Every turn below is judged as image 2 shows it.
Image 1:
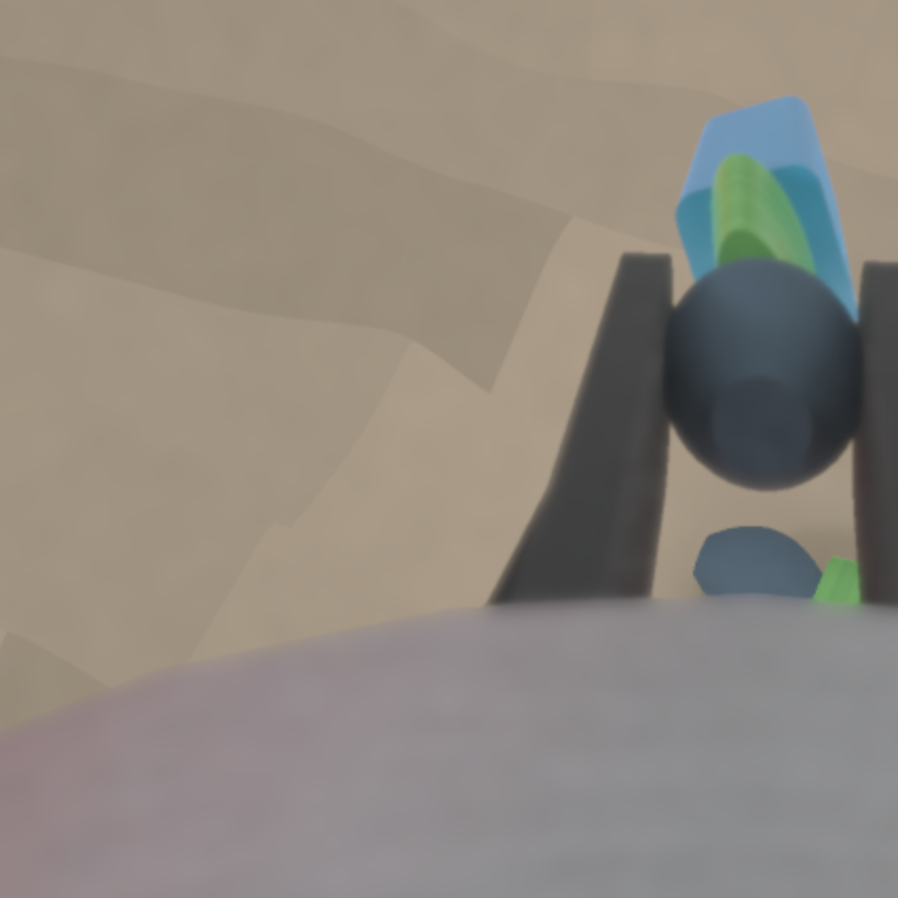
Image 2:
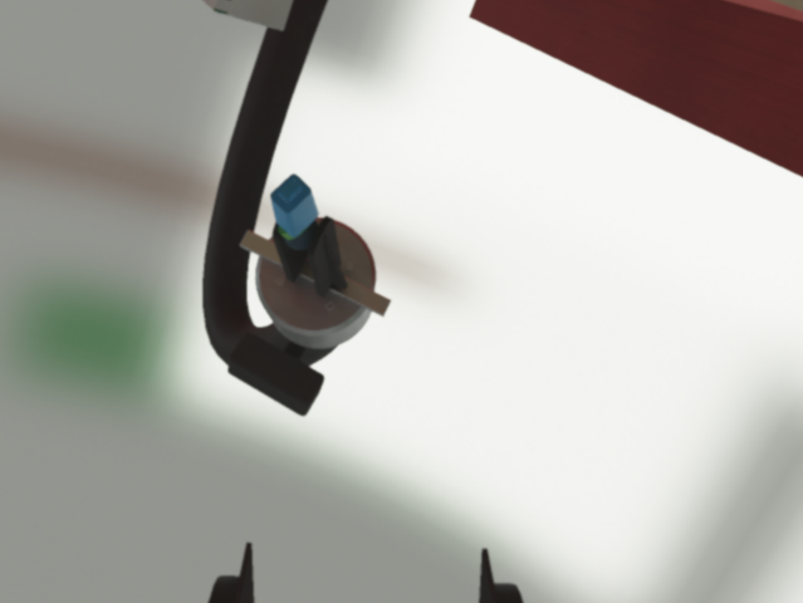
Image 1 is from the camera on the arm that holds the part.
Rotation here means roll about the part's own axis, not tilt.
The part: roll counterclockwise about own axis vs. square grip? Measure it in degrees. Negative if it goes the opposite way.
-18.2

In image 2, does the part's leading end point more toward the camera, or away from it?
toward
